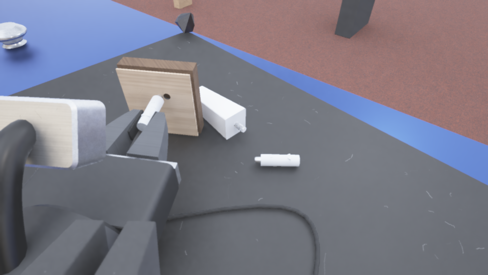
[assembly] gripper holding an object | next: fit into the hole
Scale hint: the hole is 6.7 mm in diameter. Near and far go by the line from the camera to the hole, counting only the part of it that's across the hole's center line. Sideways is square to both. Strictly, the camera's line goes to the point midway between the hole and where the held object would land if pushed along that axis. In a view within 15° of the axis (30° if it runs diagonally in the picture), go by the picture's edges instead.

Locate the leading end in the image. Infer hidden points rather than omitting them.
(160, 96)
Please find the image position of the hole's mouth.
(166, 96)
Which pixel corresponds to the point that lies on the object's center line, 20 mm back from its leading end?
(152, 110)
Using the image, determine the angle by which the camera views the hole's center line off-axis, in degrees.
42
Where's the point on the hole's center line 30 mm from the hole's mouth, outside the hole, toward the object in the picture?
(155, 117)
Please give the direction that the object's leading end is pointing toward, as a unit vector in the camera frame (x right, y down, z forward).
[0.15, -0.72, 0.67]
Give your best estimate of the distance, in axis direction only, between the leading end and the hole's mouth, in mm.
3
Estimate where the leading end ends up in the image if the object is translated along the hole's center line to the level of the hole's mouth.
(161, 94)
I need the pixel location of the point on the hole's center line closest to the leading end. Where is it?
(165, 98)
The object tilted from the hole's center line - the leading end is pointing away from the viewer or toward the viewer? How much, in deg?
3° toward
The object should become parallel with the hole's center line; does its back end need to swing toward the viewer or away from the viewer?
toward
